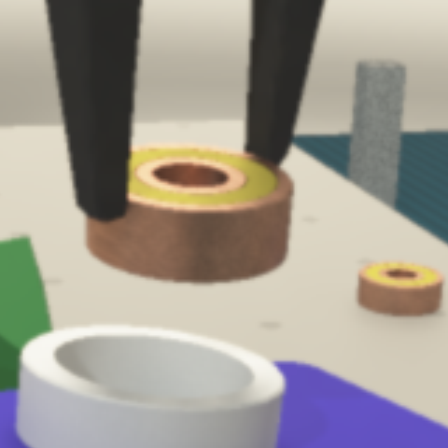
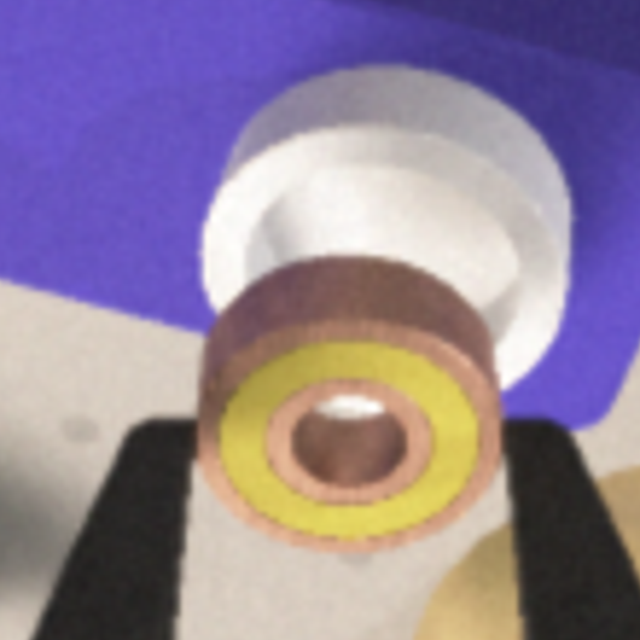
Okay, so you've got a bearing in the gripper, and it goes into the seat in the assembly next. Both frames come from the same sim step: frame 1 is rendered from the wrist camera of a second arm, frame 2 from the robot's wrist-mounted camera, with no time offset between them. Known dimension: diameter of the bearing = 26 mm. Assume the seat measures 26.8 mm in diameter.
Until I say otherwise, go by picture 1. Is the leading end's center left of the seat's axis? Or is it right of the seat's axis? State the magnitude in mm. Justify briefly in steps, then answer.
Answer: Leading end at (186, 244), seat at (154, 363)
Gap along the axis ≈ 16.6 mm
Pushed straight in, it lands at (172, 368)
Its miss has a component of 18.0 px right
Scale that way ≈ 7.59 px/mm
Offset = 18.0 / 7.59 = 2.4 mm
=> right, 2.4 mm

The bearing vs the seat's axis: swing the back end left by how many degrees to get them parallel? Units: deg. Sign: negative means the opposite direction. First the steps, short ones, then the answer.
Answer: Leading end at (186, 244)
10 mm back along its center line: (191, 168)
If it were straight, that would be at (195, 166)
The difference has a component of 4.3 px left
At about 8.02 px/mm, that's 4.3 / 8.02 = 0.5 mm
Its back end leans asin(0.5 / 10) = 3° that way, so its leading end points right
=> -3

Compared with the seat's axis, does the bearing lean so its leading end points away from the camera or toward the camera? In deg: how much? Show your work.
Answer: Leading end at (186, 244)
10 mm back along its center line: (191, 168)
If it were straight, that would be at (195, 166)
The difference has a component of 2.0 px toward the camera
At about 1.36 px/mm, that's 2.0 / 1.36 = 1.5 mm
Its back end leans asin(1.5 / 10) = 9° that way, so its leading end points away from the camera
=> away, 9°

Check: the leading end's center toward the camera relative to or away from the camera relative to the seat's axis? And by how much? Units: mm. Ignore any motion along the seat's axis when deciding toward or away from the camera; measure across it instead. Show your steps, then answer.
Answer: Picture 1: leading end at (186, 244), seat at (154, 363)
Picture 2: leading end at (349, 375), seat at (381, 281)
Let g be the gap along the axis, d the offset away from picture 1's camera, and s the offset to the right in picture 1
s ≈ 2.4 mm
In picture 1 it looks 15.5 mm out along the axis: 0.96 g + 0.29 d = 15.5
In picture 2 it looks -1.0 mm across the axis (right is positive): -0.67 d - 0.74 s = -1.0
Solving: g = 16.5 mm, d = -1.2 mm
=> toward, 1.2 mm

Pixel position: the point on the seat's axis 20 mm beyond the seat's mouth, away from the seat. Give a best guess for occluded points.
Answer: (171, 214)

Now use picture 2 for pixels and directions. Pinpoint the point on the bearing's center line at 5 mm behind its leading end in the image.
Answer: (349, 412)

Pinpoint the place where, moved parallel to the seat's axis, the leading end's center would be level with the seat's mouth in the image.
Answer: (374, 259)

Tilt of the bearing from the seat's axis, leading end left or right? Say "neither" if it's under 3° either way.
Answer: left

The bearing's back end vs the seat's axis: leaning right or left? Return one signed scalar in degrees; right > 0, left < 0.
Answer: +8
